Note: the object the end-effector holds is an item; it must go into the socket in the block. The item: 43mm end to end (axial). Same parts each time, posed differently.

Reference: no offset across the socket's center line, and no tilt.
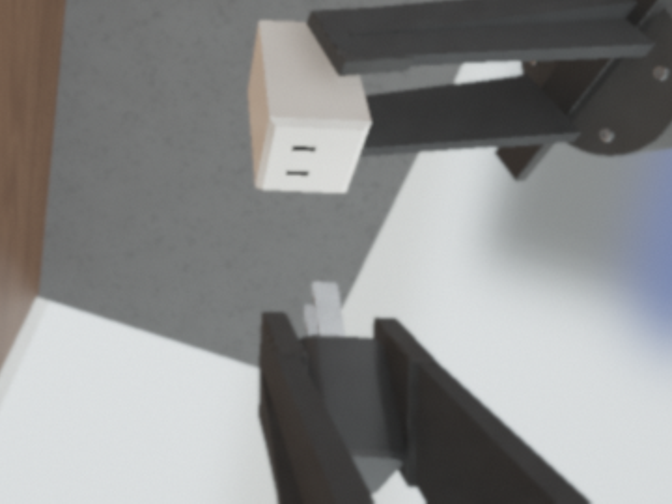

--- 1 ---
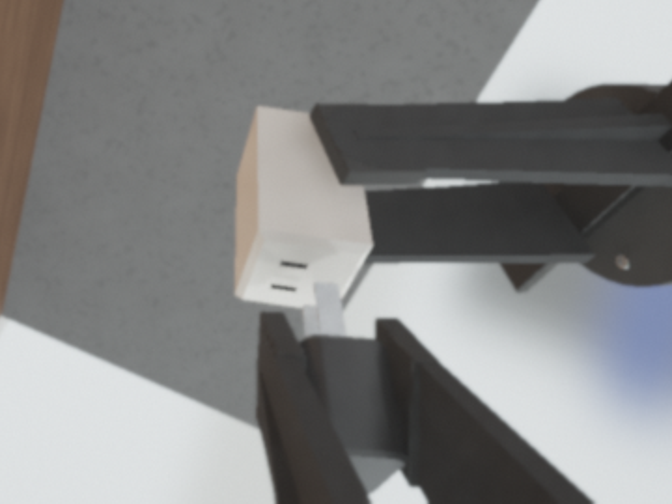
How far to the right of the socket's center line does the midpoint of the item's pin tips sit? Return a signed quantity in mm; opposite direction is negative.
8.0
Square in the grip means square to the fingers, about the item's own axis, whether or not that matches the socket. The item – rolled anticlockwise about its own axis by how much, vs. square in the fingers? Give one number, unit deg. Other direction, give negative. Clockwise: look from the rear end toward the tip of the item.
-4
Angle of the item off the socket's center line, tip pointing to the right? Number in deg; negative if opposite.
-3

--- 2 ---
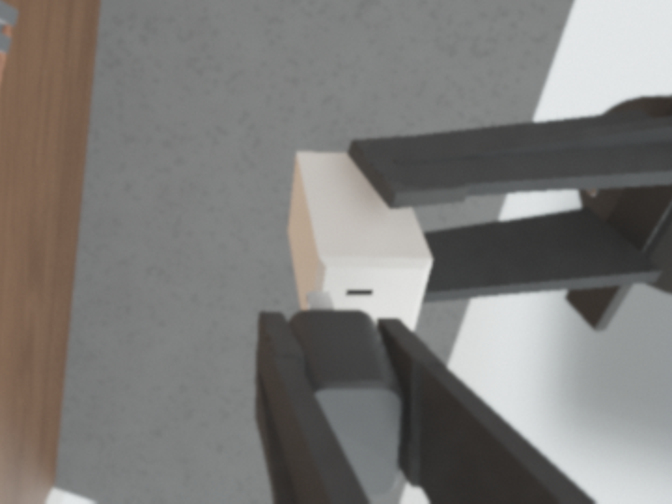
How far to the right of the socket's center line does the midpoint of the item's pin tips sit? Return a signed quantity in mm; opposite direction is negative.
-11.0
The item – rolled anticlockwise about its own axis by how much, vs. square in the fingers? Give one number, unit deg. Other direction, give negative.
5
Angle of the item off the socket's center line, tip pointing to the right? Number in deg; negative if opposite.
-3
